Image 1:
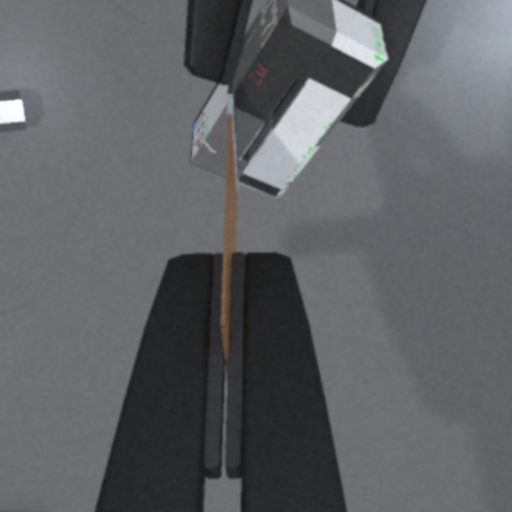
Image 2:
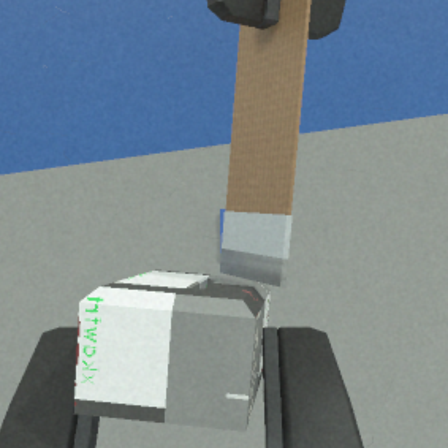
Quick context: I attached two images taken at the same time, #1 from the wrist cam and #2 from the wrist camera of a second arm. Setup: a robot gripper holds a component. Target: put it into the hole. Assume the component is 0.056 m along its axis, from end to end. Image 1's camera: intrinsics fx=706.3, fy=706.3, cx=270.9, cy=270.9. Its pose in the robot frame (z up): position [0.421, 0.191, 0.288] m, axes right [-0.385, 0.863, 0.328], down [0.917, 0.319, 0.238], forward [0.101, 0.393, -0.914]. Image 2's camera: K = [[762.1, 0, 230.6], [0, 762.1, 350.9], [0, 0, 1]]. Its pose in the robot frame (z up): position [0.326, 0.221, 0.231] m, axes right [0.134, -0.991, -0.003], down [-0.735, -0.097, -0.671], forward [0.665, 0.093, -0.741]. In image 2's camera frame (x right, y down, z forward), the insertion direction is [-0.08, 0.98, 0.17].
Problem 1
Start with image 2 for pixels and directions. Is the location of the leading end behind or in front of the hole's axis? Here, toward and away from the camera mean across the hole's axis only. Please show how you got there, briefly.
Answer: Image 2: leading end at (250, 279), hole at (205, 282)
Image 1: leading end at (233, 126), hole at (270, 123)
Let g be the gap along the axis, d the offset away from image 2's camera, and s the offset to the right in image 2
s ≈ 6.7 mm
In image 2 it looks 1.0 mm out along the axis: 1.0 g + 0.08 d = 1.0
In image 1 it looks 0.3 mm out along the axis: 0.61 g + 0.72 d - 0.34 s = 0.3
Solving: g = 0.8 mm, d = 2.9 mm
Answer: Behind

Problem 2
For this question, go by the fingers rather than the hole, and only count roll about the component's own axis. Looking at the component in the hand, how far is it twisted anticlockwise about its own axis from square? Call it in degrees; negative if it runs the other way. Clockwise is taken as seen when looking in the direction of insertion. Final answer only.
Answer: 0

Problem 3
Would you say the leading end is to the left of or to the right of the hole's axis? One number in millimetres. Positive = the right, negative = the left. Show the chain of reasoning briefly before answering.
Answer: Leading end at (250, 279), hole at (205, 282)
Gap along the axis ≈ 0.7 mm
Pushed straight in, it lands at (249, 284)
Its miss has a component of 44.6 px to the right
Scale that way ≈ 6.63 px/mm
Offset = 44.6 / 6.63 = 6.7 mm
Answer: +6.7

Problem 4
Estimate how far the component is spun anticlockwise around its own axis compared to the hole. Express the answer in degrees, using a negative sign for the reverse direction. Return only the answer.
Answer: +30
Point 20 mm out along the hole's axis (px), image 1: (272, 192)
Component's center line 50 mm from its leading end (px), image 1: (228, 332)
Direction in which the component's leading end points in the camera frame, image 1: [-0.02, -0.75, 0.66]
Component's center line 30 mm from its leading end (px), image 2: (267, 74)
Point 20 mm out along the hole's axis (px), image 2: (215, 144)
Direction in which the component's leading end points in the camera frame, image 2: [-0.08, 0.98, 0.17]
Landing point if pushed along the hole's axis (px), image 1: (233, 124)

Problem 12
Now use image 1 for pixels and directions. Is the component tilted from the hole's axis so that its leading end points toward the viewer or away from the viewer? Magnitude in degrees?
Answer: 0°

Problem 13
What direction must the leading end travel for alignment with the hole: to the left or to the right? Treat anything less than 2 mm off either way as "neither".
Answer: Right

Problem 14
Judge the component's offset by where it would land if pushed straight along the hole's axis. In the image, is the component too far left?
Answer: Yes
